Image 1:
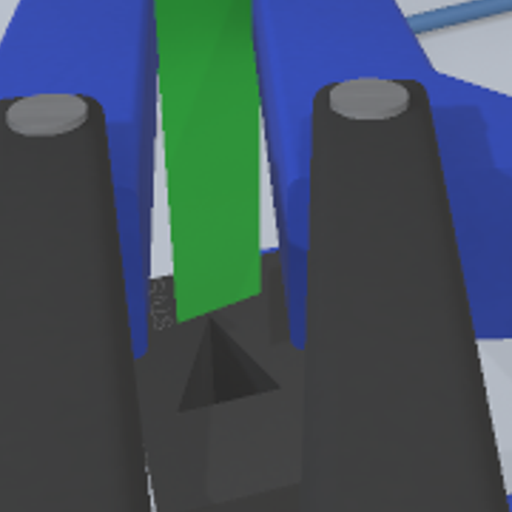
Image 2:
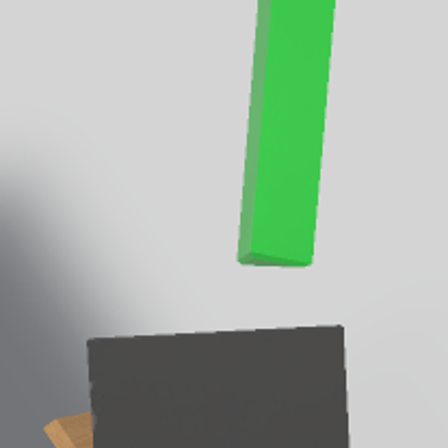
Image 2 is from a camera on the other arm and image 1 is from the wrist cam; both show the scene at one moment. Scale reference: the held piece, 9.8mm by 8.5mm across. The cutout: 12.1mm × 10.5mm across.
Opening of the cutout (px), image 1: (222, 371)
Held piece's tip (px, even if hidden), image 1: (210, 290)
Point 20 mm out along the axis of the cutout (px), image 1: (219, 294)
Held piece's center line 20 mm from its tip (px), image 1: (205, 178)
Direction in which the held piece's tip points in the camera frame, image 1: [0.00, 0.73, 0.68]
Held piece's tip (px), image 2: (266, 263)
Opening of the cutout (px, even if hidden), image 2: (221, 340)
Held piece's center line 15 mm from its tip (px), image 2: (276, 136)
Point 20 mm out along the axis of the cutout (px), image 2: (212, 172)
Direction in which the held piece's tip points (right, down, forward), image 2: [-0.08, 0.99, 0.08]
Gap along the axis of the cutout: 0.0089 m
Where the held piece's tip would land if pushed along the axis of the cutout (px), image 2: (270, 338)
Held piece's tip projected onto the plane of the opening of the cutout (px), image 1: (212, 323)
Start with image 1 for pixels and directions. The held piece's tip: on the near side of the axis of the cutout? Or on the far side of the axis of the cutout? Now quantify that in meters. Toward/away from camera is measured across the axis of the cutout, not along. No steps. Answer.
0.0058 m to the far side
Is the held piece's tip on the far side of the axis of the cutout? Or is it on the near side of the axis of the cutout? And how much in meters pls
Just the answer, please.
0.0058 m to the far side
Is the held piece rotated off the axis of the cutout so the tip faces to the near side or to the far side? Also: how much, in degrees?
8 degrees to the near side
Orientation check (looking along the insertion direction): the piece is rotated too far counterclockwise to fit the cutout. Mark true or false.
True
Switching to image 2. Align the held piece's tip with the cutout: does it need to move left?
Yes
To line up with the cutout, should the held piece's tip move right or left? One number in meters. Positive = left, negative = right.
+0.0059
